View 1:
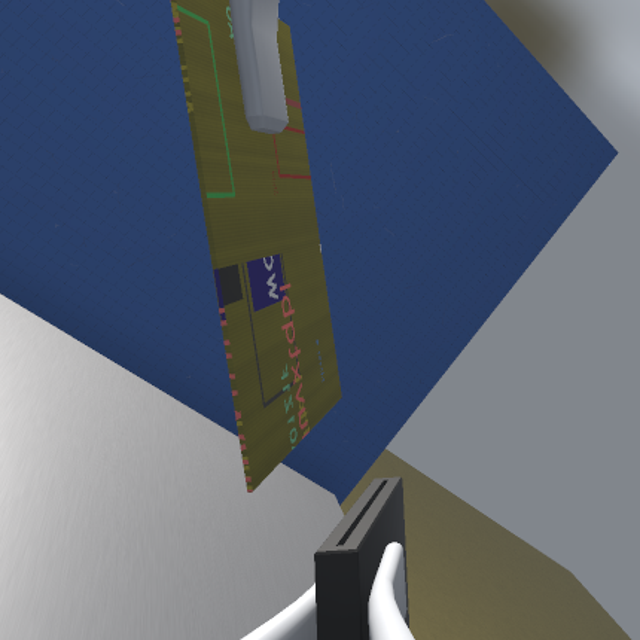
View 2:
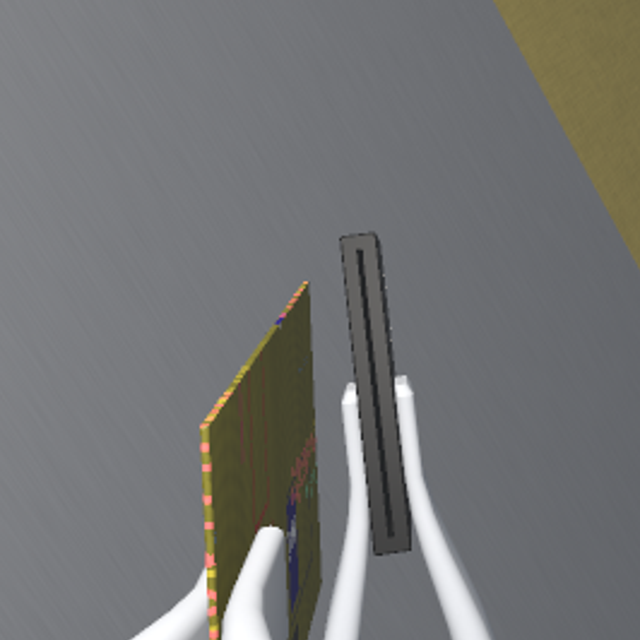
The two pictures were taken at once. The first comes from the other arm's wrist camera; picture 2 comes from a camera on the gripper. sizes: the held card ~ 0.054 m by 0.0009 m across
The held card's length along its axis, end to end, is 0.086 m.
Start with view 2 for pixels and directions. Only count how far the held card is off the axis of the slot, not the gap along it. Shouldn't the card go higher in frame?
Yes

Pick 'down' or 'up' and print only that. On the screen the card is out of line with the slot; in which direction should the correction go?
up

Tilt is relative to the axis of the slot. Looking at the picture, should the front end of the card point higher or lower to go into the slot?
lower

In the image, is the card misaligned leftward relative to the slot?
Yes

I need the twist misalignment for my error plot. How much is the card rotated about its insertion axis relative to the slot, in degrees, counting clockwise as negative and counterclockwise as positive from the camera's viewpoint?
-5°

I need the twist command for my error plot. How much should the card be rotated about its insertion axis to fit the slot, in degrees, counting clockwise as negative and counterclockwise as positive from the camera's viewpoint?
5°

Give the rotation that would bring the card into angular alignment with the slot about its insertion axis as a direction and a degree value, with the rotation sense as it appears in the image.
anticlockwise 5 deg

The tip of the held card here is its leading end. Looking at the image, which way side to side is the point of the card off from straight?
Right
